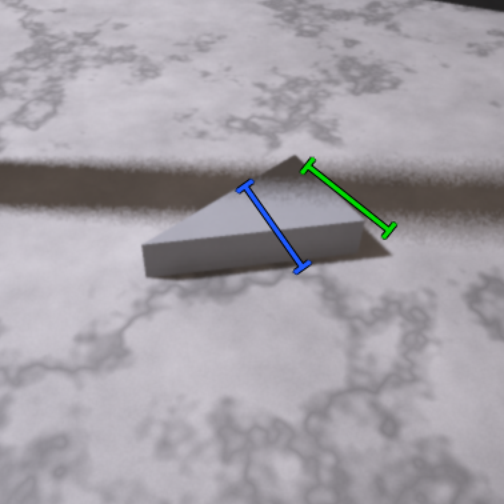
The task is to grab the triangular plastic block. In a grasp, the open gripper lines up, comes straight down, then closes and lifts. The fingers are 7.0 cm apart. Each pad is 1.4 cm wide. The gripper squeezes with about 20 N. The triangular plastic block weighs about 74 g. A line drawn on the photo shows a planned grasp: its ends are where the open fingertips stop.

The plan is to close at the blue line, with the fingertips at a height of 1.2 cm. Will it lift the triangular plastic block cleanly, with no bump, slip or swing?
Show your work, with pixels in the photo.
Open fingertips: [244, 186] and [302, 267]
Way in: clear.
The fingers overlap it by 1.1 cm from their tips.
Width at the pads: 4.7 cm
Once gripped, the pads press on it about 15° from head-on.
Weight: about 74 g
Center of mass: [269, 219], 0.1 cm horizontally from the middle of where it's gripped
The pads can hold that.
Answer: Yes
